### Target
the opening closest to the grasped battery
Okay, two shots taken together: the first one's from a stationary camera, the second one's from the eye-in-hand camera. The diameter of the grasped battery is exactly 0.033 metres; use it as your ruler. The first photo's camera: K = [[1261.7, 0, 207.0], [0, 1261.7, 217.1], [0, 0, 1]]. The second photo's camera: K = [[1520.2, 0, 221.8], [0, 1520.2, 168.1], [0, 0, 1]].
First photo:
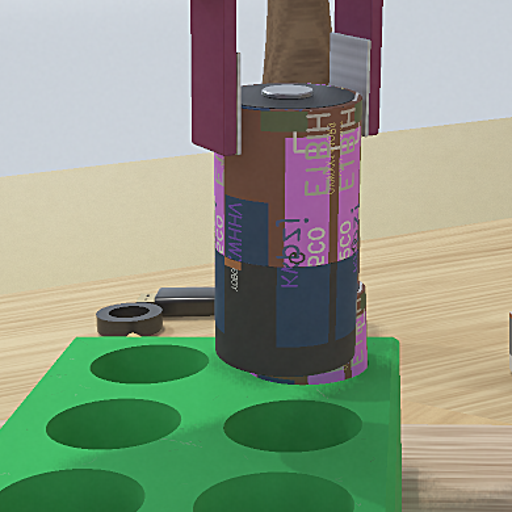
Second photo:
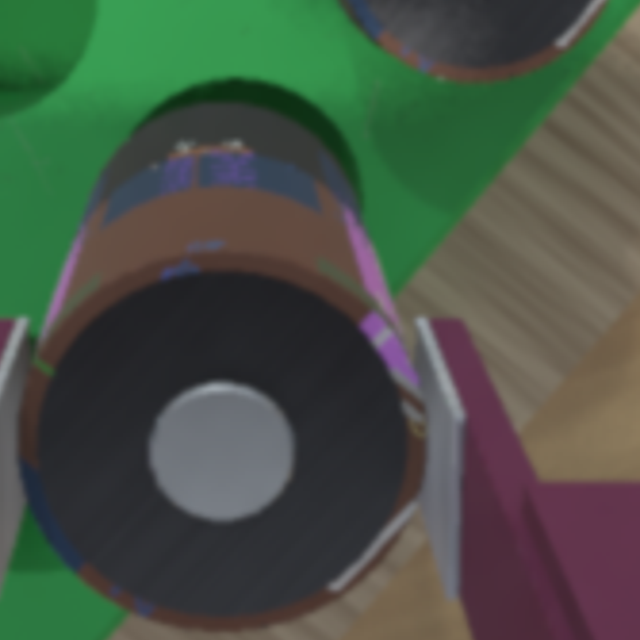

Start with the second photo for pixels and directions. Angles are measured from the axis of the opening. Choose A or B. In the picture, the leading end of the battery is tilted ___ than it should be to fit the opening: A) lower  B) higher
B
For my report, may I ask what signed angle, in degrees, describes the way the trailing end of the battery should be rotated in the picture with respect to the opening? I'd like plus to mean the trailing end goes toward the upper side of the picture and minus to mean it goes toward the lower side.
+5°
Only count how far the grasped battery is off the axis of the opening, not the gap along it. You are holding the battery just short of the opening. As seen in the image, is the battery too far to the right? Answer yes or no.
No
